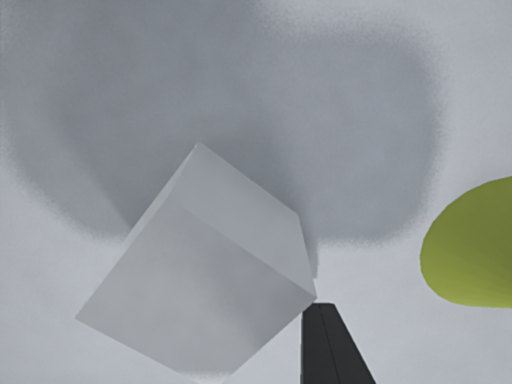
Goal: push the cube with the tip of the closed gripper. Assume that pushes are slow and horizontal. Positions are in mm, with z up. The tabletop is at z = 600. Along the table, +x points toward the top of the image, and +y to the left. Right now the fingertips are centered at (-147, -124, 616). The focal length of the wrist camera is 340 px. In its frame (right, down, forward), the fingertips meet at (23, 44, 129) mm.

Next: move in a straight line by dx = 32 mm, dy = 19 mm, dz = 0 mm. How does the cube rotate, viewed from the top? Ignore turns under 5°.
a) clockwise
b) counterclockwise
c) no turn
b

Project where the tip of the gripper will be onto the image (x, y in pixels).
(268, 238)

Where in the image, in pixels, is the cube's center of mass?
(205, 257)

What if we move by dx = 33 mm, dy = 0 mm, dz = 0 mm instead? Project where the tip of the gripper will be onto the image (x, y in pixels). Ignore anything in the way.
(323, 234)

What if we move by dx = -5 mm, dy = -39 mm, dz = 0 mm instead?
(418, 318)

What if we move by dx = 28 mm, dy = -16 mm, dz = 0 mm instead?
(368, 247)

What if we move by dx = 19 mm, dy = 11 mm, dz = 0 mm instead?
(290, 267)

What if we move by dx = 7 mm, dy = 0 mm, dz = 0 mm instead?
(318, 294)
